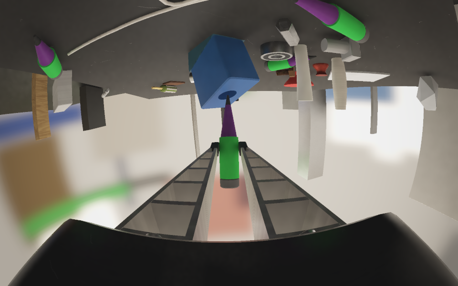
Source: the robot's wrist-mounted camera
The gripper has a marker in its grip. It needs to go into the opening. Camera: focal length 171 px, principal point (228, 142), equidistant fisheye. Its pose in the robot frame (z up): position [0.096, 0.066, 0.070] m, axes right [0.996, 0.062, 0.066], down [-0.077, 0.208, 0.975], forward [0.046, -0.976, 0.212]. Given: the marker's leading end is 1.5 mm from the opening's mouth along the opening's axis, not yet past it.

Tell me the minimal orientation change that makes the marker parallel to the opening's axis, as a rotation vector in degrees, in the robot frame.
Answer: [-4, 15, -4]

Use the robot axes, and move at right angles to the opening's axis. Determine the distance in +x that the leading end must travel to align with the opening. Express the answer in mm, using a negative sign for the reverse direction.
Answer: 0

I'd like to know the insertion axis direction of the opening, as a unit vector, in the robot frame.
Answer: [-0.21, -0.34, -0.92]

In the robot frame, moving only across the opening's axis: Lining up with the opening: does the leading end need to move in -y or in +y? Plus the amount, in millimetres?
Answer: Hard to tell from this view: somewhere between 7 mm -y and 5 mm +y. A closer look or another angle would help.

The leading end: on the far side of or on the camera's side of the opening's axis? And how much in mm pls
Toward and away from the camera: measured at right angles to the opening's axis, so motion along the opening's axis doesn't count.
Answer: Can't tell exactly from this view: probably between 6 mm to the camera's side and 5 mm to the far side. I'd look again from closer, or from another side.

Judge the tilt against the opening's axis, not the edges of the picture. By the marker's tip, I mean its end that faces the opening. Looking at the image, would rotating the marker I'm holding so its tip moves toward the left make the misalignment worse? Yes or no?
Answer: No

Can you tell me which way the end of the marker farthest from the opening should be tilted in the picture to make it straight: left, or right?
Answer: Right

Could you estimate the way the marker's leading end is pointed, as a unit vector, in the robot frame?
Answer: [0.06, -0.27, -0.96]
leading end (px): (227, 95)
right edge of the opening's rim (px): (236, 92)
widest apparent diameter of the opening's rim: 19 px
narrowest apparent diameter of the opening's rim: 7 px
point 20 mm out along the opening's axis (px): (233, 113)
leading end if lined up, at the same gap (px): (227, 96)
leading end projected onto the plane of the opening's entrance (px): (227, 94)
